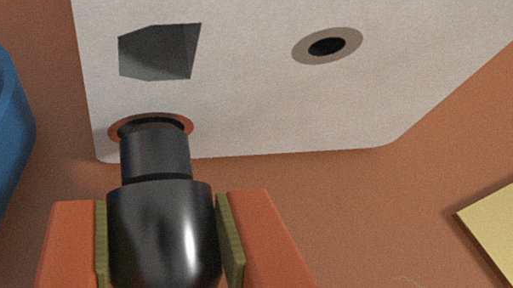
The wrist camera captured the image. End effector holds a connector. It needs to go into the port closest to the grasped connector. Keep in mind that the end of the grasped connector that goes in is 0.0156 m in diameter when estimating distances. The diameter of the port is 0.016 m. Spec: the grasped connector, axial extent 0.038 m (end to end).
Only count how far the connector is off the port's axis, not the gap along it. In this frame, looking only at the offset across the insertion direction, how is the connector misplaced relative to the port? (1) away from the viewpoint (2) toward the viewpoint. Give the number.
2
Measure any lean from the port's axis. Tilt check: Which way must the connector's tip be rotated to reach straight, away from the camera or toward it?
The tip must be rotated 4° away from the camera.
